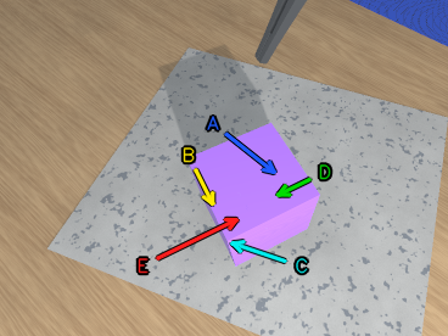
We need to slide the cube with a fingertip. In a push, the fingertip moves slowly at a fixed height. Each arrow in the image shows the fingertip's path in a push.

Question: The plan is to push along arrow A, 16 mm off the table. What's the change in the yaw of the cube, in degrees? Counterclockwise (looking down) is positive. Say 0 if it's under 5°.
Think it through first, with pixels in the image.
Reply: The push goes from (226, 134) to (273, 172).
In the image, it goes mostly right.
The center of mass is at (252, 197). Projected to the push's height, it's at (253, 205).
The push's line passes above the center of mass.
Pushing right, above the center of mass, turns it clockwise.
Answer: -19
